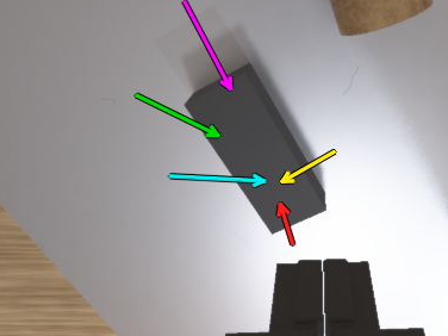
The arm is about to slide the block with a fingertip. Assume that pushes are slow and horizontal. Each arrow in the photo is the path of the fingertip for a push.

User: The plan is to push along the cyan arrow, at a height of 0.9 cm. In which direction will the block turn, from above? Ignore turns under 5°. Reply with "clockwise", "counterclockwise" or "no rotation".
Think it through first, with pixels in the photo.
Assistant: The push goes from [170, 176] to [263, 180].
In the photo, it goes mostly right.
The center of mass is at [261, 153].
The push's line passes below the center of mass.
Pushing right, below the center of mass, turns it counterclockwise.
Answer: counterclockwise
